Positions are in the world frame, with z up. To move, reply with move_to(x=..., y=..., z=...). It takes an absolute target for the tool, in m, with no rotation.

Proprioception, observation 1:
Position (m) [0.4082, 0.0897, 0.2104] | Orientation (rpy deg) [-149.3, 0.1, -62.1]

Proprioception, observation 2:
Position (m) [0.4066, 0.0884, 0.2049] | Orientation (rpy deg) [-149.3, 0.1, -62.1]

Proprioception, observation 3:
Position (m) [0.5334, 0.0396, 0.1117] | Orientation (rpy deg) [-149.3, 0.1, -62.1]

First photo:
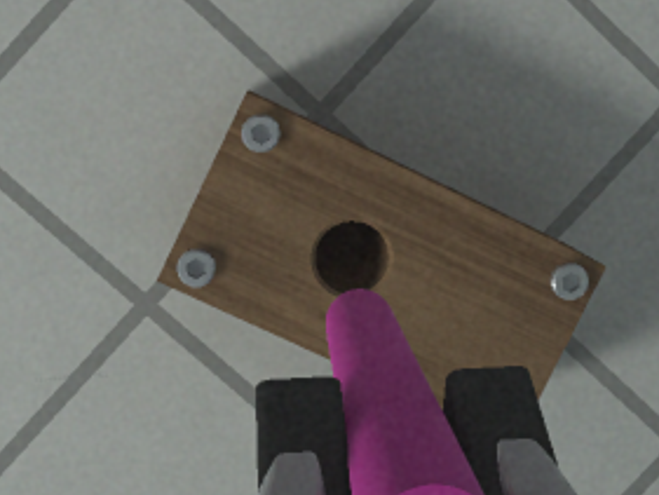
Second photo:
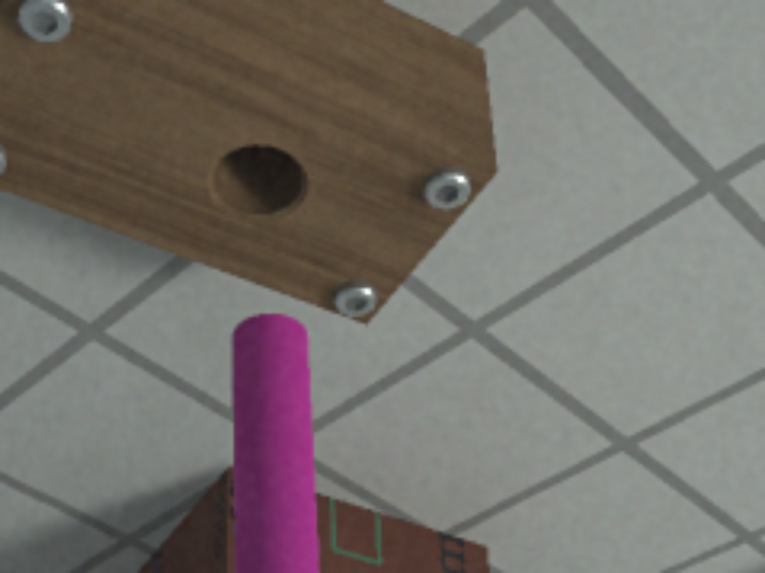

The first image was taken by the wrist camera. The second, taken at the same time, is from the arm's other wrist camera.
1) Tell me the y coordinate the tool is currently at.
0.0396 m
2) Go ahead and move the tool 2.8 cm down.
move_to(x=0.5334, y=0.0396, z=0.0837)
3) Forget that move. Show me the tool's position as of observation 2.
[0.4066, 0.0884, 0.2049]
